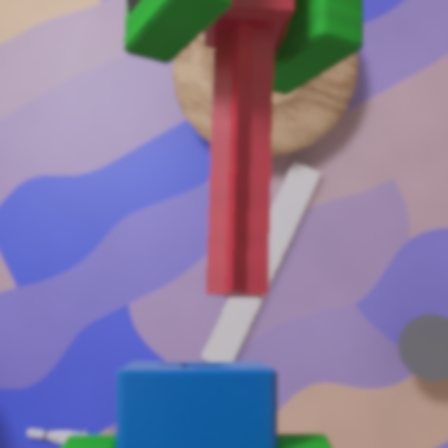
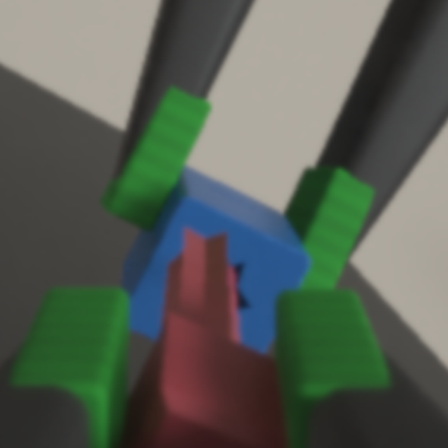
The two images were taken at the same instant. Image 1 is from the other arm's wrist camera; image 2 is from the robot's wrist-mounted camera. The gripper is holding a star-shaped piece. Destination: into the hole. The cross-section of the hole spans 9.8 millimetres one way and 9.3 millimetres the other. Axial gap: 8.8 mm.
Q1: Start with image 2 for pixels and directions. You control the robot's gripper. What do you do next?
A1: Tilt the star-shaped piece's rear end 4.3° right and 2.0° toward the camera, pivoting on its leading end. Turn it 2.6° clockwise, as seen from its rear end. Shift the star-shaped piece 0.1 cm right and 0.7 cm away from the camera. Then push it straight in.
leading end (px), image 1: (238, 295)
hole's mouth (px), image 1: (197, 364)
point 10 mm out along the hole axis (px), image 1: (197, 287)
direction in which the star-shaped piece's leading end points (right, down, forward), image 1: [-0.03, 0.99, -0.14]
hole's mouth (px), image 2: (216, 291)
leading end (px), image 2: (202, 257)
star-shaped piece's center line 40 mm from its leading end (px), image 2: (199, 419)
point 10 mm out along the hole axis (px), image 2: (222, 316)
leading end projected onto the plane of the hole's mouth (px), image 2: (198, 238)
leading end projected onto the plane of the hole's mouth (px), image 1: (239, 367)
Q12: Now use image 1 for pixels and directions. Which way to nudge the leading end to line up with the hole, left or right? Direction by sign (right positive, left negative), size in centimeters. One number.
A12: -0.5
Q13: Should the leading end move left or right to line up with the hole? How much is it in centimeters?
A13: left, 0.5 cm
